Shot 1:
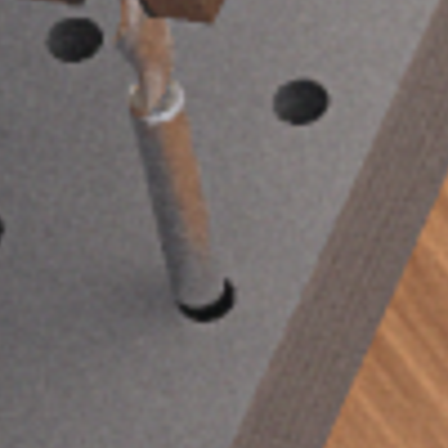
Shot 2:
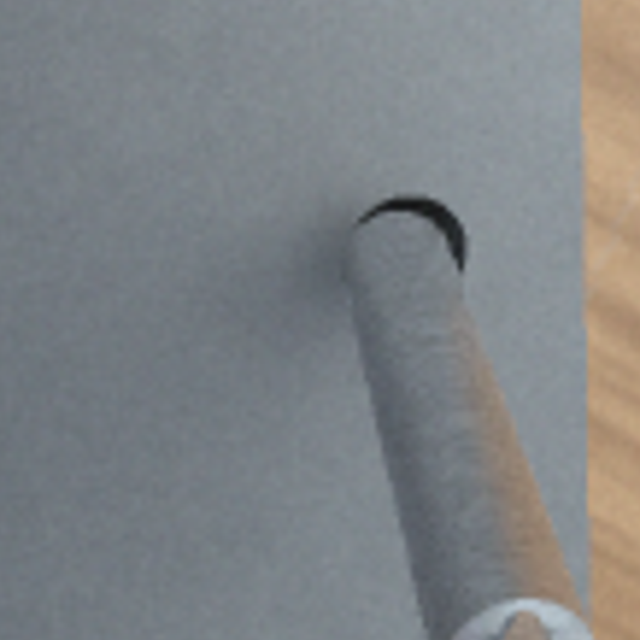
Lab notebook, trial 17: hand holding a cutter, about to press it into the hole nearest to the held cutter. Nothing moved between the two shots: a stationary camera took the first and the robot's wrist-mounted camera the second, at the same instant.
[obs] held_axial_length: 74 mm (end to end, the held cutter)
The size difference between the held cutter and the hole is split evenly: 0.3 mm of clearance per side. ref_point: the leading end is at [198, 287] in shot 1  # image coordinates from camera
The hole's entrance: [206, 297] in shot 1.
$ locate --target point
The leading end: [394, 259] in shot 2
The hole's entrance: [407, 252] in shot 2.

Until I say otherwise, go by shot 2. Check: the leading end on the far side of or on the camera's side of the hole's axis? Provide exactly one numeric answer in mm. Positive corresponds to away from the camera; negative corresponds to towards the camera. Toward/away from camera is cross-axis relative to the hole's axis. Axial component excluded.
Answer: -0.4

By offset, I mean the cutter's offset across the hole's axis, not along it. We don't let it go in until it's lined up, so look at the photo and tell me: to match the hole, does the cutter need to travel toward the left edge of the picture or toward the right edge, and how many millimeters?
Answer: Toward the right edge, 0.7 mm

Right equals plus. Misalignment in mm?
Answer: -0.7 mm

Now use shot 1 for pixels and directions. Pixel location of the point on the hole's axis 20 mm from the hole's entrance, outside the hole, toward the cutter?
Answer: [181, 186]

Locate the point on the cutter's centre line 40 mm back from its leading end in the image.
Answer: [145, 54]

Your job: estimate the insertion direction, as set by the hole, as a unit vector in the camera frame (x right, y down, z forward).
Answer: [-0.03, 0.54, 0.84]

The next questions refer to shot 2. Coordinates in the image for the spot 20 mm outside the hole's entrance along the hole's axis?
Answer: [473, 460]

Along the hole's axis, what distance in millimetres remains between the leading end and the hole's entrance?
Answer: 1.2 mm

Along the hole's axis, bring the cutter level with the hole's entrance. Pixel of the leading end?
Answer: [391, 249]

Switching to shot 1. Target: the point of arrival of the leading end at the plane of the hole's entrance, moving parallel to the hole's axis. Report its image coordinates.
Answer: [200, 293]
